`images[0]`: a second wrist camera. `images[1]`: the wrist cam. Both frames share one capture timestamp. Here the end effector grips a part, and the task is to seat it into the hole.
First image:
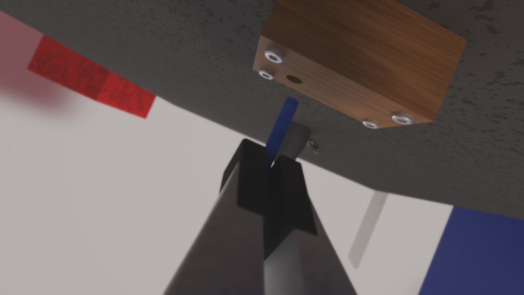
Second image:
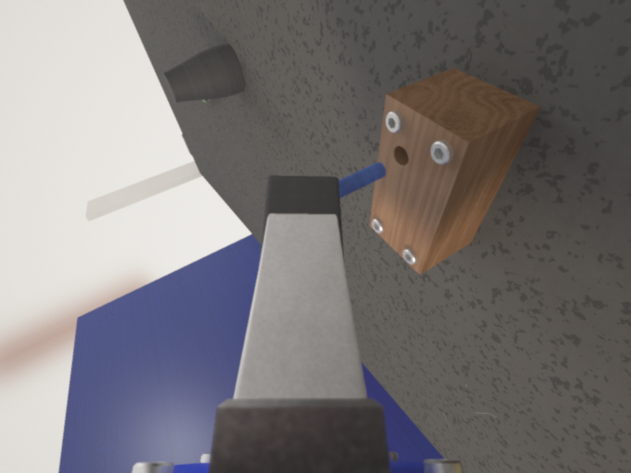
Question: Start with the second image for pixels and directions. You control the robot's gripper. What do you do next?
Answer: Move the part 1 mm toward the top of the picture and 3 mm nearer to the camera. Then push it straight in.
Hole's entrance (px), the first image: [294, 79]
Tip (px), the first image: [292, 100]
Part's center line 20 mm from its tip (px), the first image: [269, 152]
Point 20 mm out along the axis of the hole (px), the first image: [271, 132]
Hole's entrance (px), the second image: [400, 156]
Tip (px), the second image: [380, 169]
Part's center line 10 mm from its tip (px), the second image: [353, 182]
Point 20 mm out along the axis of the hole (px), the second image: [344, 182]
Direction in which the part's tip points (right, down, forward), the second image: [0.85, -0.43, 0.30]
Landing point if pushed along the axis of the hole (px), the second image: [397, 161]
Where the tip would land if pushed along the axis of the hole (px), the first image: [300, 83]
